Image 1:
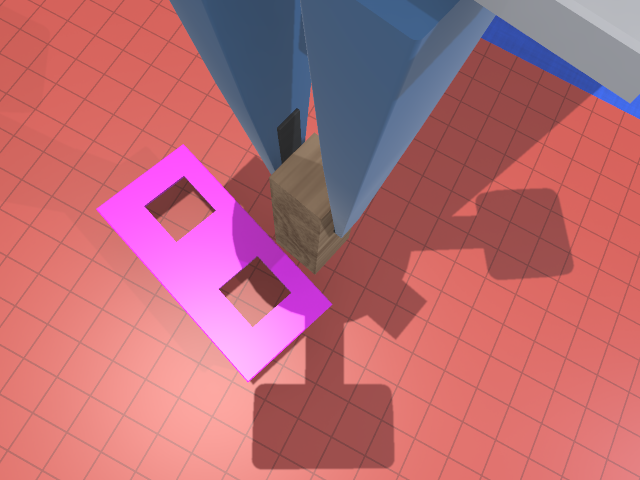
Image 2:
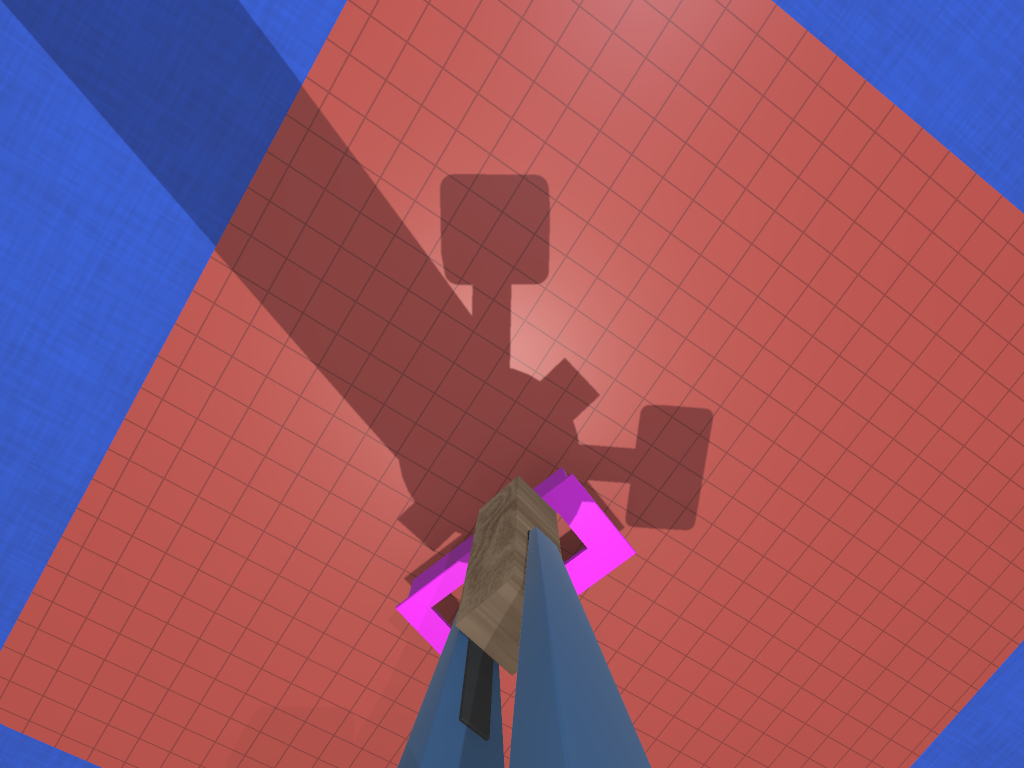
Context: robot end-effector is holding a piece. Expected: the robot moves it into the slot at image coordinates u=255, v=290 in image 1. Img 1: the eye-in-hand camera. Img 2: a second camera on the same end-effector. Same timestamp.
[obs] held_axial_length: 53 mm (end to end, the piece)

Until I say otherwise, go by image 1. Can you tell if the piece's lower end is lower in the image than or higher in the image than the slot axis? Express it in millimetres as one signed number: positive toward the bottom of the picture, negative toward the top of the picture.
-16.9
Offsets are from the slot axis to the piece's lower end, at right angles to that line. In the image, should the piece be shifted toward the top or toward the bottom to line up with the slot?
Toward the bottom
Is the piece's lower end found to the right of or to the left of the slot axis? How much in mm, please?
20.9 mm right
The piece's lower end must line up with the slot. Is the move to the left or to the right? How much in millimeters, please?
20.9 mm left
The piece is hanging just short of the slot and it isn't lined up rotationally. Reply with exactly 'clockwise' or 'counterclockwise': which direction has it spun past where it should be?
counterclockwise
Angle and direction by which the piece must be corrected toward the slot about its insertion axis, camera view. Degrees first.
6° clockwise
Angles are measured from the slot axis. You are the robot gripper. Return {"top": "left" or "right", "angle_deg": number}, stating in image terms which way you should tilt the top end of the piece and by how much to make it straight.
{"top": "right", "angle_deg": 3}
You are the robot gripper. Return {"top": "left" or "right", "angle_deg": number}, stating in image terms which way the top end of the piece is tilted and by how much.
{"top": "left", "angle_deg": 3}
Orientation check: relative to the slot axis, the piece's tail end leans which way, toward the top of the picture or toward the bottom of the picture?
up
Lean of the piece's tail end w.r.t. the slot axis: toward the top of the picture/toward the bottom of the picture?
up
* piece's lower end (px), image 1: (312, 239)
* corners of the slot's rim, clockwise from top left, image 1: (218, 288), (257, 255), (291, 292), (252, 327)
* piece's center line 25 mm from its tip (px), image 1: (314, 213)
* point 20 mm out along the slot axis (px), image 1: (254, 280)
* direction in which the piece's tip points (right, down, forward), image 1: [-0.04, 0.34, 0.94]
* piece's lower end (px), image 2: (517, 510)
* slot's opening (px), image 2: (553, 545)
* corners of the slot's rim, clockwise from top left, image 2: (518, 542), (557, 512), (587, 548), (548, 577)
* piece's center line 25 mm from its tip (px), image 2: (515, 553)
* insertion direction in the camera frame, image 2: [-0.05, -0.17, 0.99]
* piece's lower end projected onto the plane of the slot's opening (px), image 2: (515, 493)
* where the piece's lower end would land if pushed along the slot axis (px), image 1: (309, 250)
